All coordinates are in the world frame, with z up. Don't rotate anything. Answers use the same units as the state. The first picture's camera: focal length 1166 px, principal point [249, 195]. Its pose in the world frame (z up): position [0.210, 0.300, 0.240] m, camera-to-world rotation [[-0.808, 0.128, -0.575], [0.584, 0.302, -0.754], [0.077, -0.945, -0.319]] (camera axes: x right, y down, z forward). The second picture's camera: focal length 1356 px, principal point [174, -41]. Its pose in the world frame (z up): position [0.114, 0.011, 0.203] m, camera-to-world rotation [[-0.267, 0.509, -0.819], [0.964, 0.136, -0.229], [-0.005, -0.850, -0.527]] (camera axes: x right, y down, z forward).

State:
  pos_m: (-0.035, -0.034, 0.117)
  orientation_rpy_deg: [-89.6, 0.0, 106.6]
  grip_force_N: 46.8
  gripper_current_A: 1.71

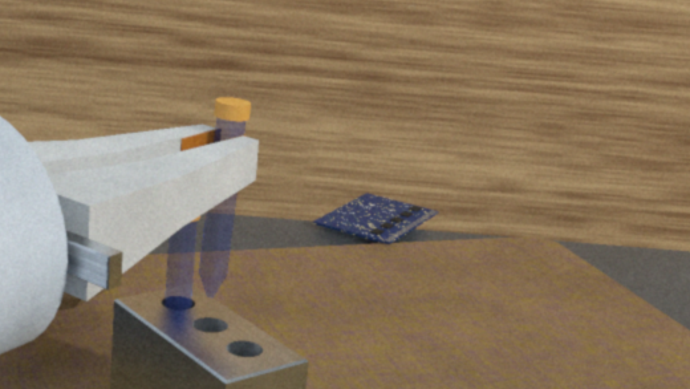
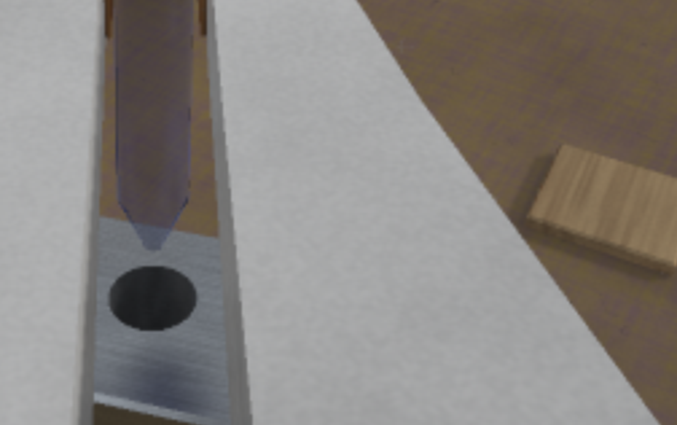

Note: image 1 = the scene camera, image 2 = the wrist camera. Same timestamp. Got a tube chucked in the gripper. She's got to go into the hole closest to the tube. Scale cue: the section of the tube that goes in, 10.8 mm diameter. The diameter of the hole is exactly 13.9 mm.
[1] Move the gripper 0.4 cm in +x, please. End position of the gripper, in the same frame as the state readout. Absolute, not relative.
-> (-0.031, -0.034, 0.117)
